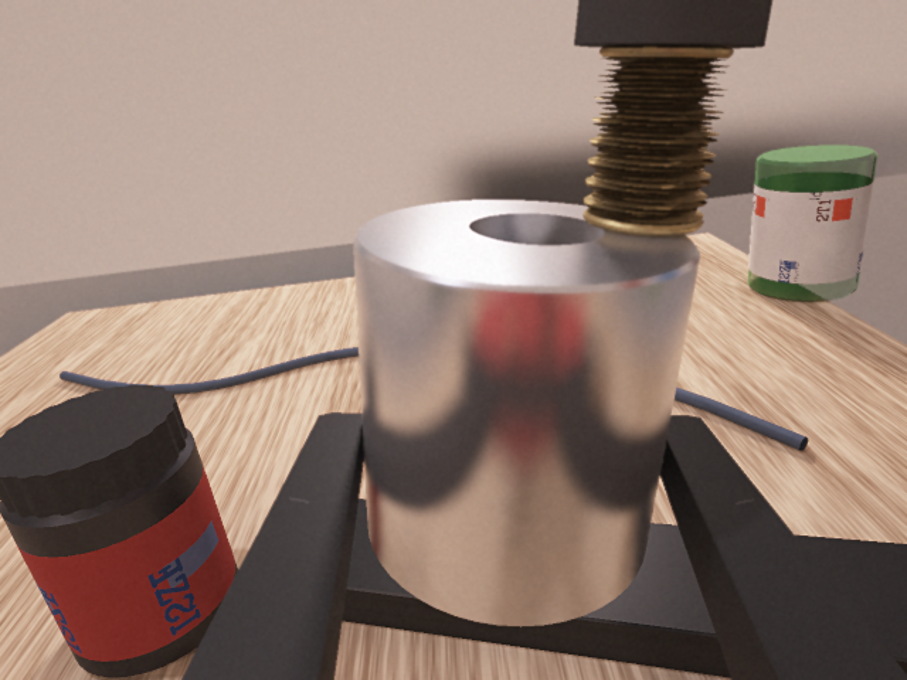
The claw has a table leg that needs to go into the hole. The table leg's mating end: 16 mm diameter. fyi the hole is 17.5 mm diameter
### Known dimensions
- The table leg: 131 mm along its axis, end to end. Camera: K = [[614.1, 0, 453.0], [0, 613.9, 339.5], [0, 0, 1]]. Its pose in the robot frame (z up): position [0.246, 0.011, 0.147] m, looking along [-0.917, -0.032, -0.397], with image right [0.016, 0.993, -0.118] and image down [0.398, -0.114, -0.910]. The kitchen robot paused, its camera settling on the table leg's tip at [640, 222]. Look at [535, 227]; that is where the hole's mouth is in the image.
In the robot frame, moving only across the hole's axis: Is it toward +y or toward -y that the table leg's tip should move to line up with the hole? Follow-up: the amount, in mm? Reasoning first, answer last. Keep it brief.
Move to the right ≈ -13.4 mm, along [0.24, 0.96, -0.13]
Move away from the viewer ≈ -6.3 mm, along [-0.97, 0.24, -0.02]
y: -13.4 × 0.96 + -6.3 × 0.24 = -14.4 mm
Answer: -y, 14.4 mm
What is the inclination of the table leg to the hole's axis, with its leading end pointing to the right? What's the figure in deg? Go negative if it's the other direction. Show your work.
Leading end at [640, 222]
20 mm back along its center line: [663, 58]
If it were straight, that would be at [664, 58]
The difference has a component of 0.2 px to the left
At about 8.63 px/mm, that's 0.2 / 8.63 = 0.0 mm
Its rear end leans asin(0.0 / 20) = 0° that way
Answer: 0
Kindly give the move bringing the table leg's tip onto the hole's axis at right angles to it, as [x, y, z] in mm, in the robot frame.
[2.9, -14.4, 1.9]
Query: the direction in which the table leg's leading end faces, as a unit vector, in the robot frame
[-0.01, -0.13, -0.99]
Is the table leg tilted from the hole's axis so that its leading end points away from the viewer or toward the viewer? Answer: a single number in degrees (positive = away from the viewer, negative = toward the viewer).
0
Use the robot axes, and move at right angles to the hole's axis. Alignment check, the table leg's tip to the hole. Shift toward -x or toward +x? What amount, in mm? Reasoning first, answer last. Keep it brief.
Move to the right ≈ -13.4 mm, along [0.24, 0.96, -0.13]
Move away from the viewer ≈ -6.3 mm, along [-0.97, 0.24, -0.02]
x: -13.4 × 0.24 + -6.3 × -0.97 = 2.9 mm
Answer: +x, 2.9 mm
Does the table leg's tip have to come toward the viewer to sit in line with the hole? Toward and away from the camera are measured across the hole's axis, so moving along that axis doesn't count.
yes
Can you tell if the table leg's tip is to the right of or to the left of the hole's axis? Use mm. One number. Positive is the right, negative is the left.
13.4
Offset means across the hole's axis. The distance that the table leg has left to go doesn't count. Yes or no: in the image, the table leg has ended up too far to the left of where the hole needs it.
No
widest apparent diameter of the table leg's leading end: 112 px
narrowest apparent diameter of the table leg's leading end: 23 px
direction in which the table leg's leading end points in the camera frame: [-0.02, 0.91, 0.40]
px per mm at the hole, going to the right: 7.8
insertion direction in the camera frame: [-0.02, 0.91, 0.41]
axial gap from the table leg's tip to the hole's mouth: 0.2 mm
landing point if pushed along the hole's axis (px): [640, 223]
